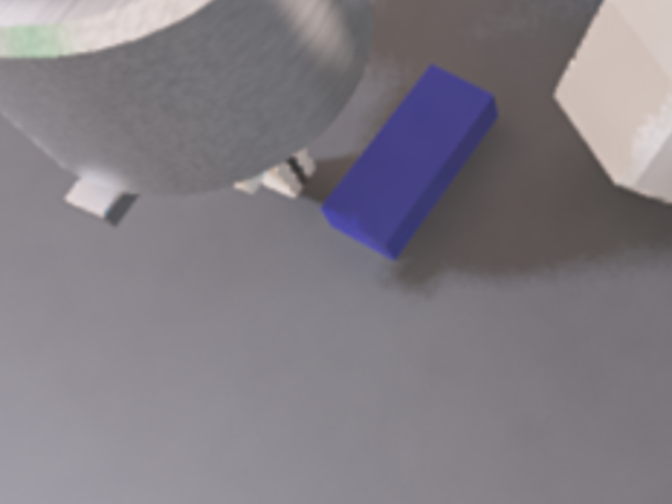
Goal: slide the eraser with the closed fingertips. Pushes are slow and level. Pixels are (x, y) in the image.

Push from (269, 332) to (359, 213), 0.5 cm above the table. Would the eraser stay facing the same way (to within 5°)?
Yes
